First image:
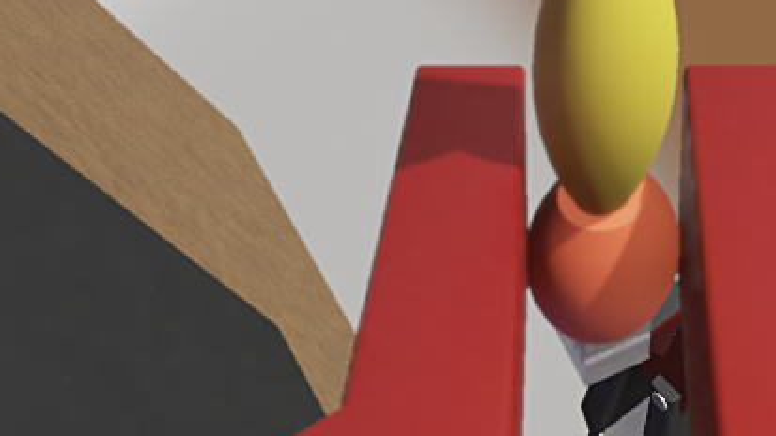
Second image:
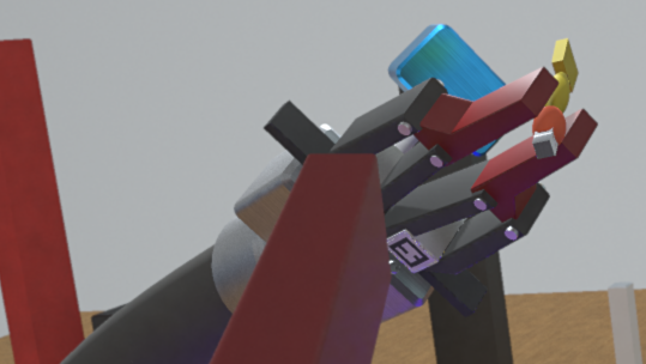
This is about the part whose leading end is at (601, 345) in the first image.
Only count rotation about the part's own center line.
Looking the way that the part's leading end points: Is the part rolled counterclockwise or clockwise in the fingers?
counterclockwise
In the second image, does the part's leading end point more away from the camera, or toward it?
toward
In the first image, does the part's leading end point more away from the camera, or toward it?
away
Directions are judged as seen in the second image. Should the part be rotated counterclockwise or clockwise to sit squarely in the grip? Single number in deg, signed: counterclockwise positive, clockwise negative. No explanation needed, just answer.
25.9
